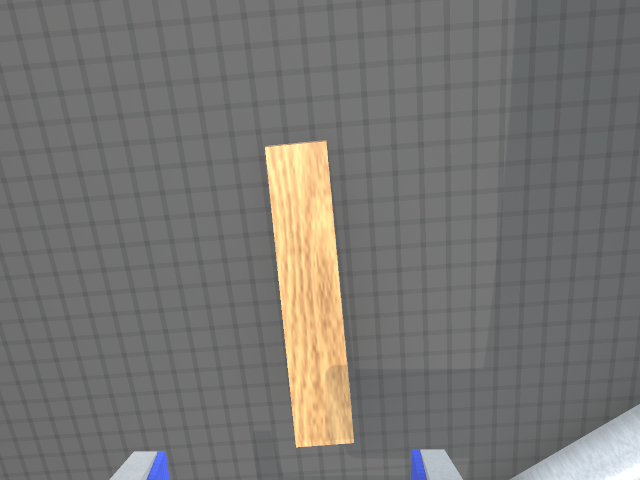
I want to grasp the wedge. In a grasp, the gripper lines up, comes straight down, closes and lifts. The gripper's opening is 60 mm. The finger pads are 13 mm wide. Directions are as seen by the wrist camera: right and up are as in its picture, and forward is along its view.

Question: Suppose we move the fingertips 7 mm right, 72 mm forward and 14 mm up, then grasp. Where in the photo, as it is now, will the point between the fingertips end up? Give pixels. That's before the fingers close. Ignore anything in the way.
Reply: (318, 351)

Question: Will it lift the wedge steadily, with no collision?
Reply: Yes.

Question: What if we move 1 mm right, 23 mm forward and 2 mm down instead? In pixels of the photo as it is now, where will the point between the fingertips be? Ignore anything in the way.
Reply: (298, 441)
